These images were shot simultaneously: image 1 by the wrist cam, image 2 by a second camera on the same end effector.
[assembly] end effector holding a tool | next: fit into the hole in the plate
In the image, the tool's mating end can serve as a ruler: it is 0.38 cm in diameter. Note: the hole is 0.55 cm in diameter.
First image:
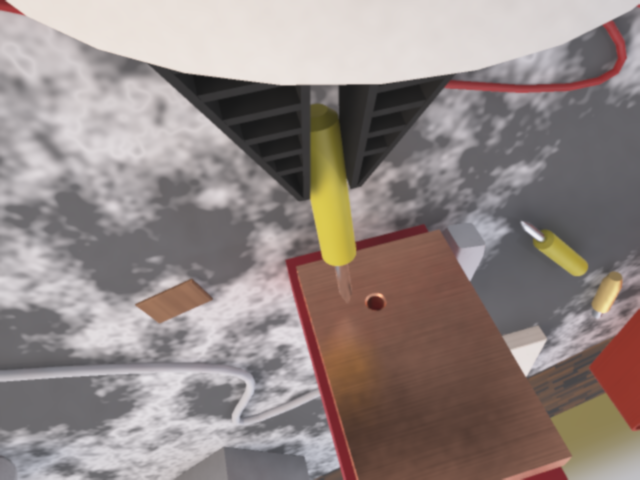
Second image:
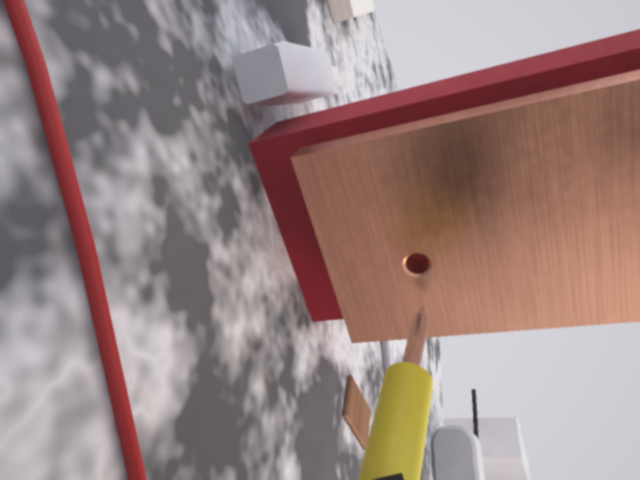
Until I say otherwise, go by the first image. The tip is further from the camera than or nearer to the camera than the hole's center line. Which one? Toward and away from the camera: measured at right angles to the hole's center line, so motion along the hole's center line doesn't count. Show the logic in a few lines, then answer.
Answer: The first image: tip at (347, 302), hole at (375, 302)
The second image: tip at (423, 305), hole at (417, 265)
Let g be the gap along the axis, d the offset away from the first image's camera, and s the offset to the right in the first image
s ≈ -8.6 mm
In the first image it looks -0.5 mm out along the axis: 0.55 g + 0.83 d + 0.04 s = -0.5
In the second image it looks 2.8 mm across the axis (right is positive): -1.0 d - 0.05 s = 2.8
Solving: g = 3.3 mm, d = -2.4 mm
So: Nearer
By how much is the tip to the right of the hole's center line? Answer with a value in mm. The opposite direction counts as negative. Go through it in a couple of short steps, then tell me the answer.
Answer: Tip at (347, 302), hole at (375, 302)
Gap along the axis ≈ 3.4 mm
Pushed straight in, it lands at (348, 309)
Its miss has a component of 27.8 px to the left
Scale that way ≈ 3.22 px/mm
Offset = 27.8 / 3.22 = 8.6 mm
So: -8.6
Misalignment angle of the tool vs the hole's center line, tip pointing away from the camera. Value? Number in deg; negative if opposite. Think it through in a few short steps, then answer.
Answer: Tip at (347, 302)
50 mm back along its center line: (325, 175)
If it were straight, that would be at (338, 181)
The difference has a component of 6.9 px further from the camera
At about 2.95 px/mm, that's 6.9 / 2.95 = 2.3 mm
Its back end leans asin(2.3 / 50) = 3° that way, so its tip points nearer to the camera
So: -3
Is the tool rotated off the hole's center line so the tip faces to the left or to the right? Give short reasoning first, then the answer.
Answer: Tip at (347, 302)
50 mm back along its center line: (325, 175)
If it were straight, that would be at (338, 181)
The difference has a component of 13.3 px to the left
At about 4.36 px/mm, that's 13.3 / 4.36 = 3.1 mm
Its back end leans asin(3.1 / 50) = 4° that way, so its tip points to the right
So: Right
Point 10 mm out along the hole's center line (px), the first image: (375, 283)
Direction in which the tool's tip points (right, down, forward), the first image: [0.13, 0.69, 0.71]
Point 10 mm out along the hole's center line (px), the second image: (413, 289)
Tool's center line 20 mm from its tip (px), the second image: (410, 368)
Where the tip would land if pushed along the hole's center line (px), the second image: (424, 297)
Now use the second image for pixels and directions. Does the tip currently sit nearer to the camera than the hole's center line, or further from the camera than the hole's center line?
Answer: Further
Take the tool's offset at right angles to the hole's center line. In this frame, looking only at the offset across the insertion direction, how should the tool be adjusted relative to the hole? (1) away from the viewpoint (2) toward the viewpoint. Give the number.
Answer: 2
